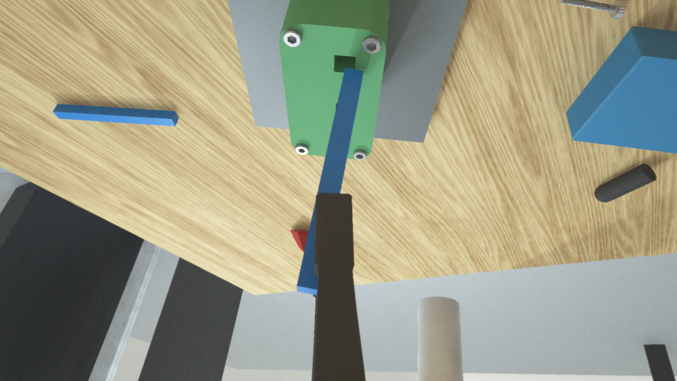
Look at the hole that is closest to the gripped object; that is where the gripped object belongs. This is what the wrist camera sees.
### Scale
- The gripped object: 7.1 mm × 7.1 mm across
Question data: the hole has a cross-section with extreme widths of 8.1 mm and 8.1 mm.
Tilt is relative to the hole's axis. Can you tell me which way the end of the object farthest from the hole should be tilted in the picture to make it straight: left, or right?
Right
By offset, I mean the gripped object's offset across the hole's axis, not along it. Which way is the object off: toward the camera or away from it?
Away from the camera, 2 mm.
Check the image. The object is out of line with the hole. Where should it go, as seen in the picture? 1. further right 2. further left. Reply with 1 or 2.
2
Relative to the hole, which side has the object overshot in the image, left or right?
Right
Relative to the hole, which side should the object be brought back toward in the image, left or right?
Left
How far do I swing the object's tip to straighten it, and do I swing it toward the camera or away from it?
5°, away from the camera
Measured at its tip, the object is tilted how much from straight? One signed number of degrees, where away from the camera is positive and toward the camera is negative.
-5°
